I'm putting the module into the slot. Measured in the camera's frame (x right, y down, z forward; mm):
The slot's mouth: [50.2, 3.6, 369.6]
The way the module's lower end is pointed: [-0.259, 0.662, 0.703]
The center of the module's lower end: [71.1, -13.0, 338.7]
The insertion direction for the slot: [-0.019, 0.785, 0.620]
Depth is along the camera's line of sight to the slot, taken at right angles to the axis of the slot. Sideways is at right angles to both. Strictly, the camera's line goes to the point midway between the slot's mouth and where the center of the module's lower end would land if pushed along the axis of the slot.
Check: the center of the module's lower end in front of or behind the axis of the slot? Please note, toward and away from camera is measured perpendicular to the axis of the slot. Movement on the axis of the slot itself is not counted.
In front

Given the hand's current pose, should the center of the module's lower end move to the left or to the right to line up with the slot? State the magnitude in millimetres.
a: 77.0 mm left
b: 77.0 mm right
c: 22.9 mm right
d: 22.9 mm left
d

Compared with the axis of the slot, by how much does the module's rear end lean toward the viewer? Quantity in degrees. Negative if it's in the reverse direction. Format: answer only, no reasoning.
5.0

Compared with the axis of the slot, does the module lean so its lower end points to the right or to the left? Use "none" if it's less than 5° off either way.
Left
